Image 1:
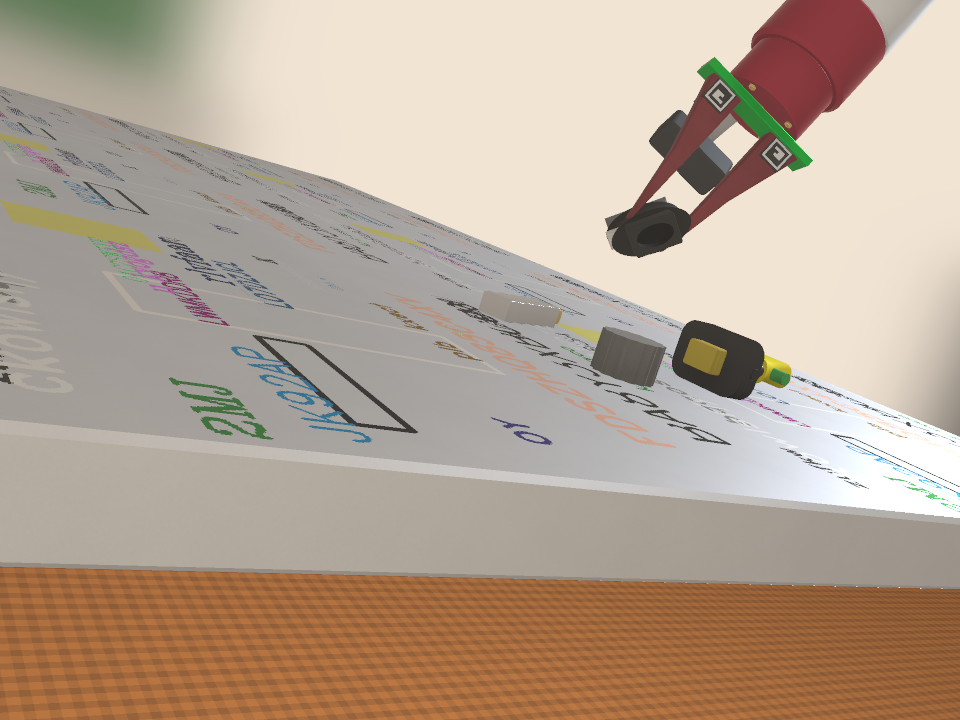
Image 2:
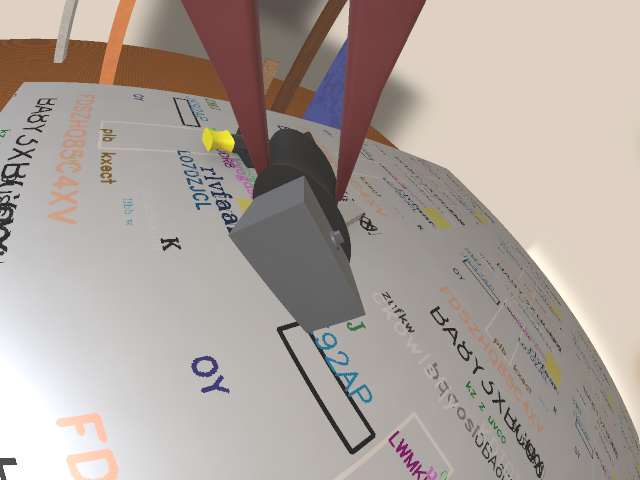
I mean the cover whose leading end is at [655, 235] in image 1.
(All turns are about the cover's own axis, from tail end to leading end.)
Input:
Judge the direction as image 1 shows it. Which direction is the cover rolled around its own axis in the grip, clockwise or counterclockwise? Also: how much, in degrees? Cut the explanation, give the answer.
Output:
clockwise, 25.6°

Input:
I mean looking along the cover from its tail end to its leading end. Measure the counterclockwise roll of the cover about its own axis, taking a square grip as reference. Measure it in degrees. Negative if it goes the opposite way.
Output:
+25.6

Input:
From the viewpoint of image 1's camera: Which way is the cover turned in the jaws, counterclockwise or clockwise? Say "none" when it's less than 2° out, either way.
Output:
clockwise

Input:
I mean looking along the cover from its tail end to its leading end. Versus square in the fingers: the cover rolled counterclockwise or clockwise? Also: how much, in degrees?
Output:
counterclockwise, 25.6°
